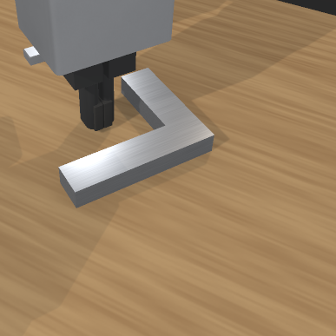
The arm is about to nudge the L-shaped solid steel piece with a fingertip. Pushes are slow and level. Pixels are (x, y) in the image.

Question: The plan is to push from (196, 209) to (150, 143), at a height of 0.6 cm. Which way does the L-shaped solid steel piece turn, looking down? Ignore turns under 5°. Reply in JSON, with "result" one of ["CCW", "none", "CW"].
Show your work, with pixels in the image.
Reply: In the image, it goes mostly up.
The center of mass is at (145, 136).
The push's line passes through the center of mass.
Pushing up, through the center of mass, slides it with almost no turn.
Answer: {"result": "none"}
